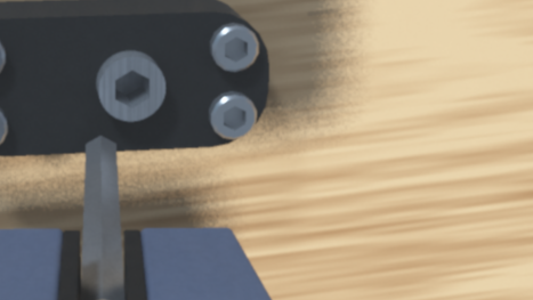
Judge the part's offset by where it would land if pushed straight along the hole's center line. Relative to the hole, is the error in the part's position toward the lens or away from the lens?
Away from the lens
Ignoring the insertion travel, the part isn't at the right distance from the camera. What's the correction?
Bring it closer to the camera.
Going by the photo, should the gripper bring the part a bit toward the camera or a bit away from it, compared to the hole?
A bit toward the camera, 6.9 mm.
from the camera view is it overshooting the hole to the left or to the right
to the left
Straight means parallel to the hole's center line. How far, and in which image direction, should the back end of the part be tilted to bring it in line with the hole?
5.6° to the right
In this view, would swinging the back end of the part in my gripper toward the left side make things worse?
Yes
